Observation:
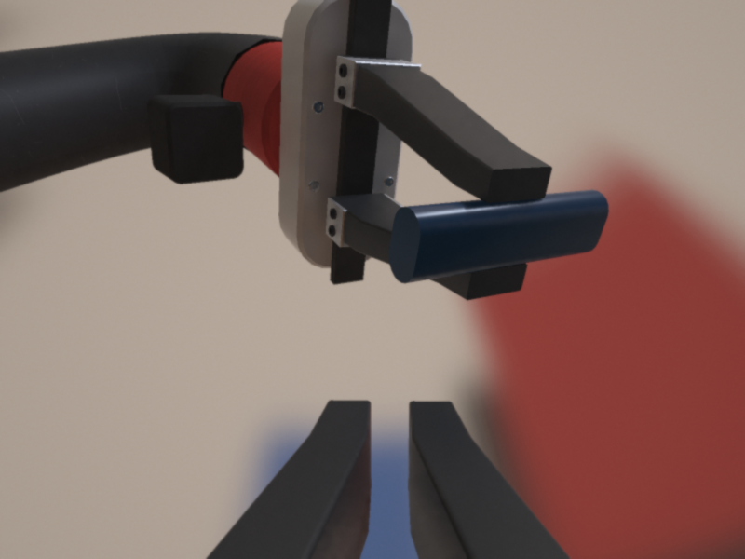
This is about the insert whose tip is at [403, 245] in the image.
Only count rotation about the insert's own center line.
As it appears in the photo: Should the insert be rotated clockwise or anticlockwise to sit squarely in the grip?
anticlockwise

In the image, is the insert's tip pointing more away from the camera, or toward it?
toward
